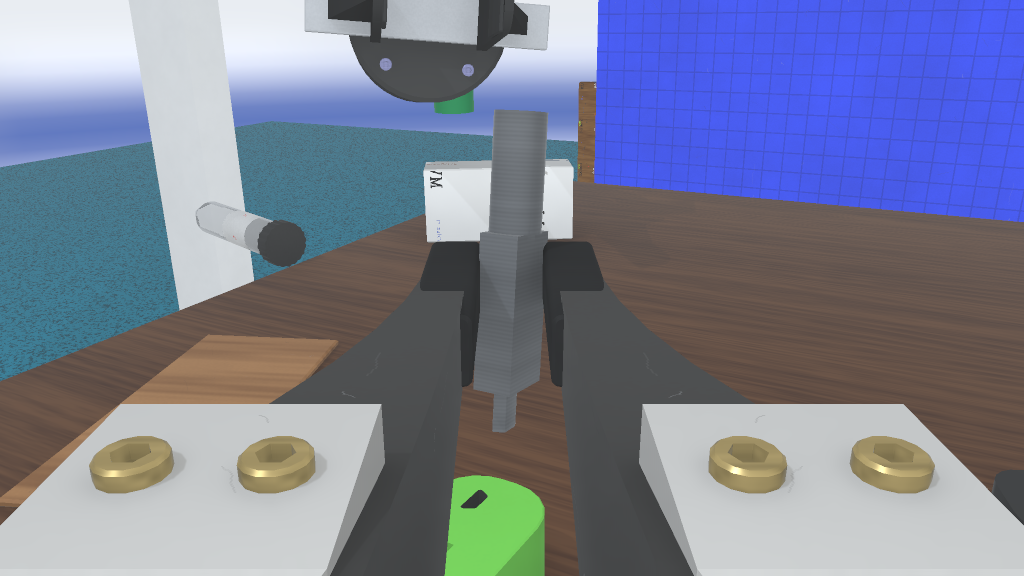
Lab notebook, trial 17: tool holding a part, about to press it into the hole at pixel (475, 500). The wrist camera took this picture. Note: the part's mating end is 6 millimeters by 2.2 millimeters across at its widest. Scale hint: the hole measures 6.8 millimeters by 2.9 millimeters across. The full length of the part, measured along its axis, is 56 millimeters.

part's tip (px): (505, 428)
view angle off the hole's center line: 55.5 degrees
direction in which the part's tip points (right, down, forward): [-0.05, 0.98, 0.19]
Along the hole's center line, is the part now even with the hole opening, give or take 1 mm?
no
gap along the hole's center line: 17 mm
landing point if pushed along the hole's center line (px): (506, 506)
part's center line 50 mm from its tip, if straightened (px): (500, 150)
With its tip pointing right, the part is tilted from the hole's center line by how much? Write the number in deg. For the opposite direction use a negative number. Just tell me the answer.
-4.0
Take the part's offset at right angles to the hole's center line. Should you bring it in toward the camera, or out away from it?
Out away from it
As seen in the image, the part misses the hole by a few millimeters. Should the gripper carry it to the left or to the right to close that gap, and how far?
To the left, 6 mm
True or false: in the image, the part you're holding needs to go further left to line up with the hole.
True
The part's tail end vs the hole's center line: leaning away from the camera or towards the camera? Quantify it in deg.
away, 8.6 degrees
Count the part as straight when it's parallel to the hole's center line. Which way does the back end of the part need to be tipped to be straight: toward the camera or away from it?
The back end needs to be tipped toward the camera.
